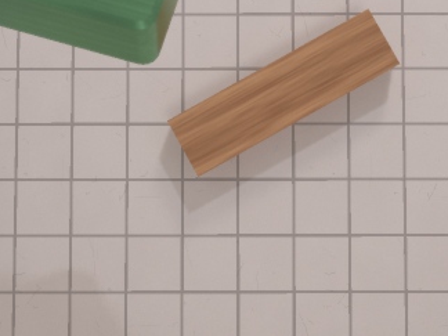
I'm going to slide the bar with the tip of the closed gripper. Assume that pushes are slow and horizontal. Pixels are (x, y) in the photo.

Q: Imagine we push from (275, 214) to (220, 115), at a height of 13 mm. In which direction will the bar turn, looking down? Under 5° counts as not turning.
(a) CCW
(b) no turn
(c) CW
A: c
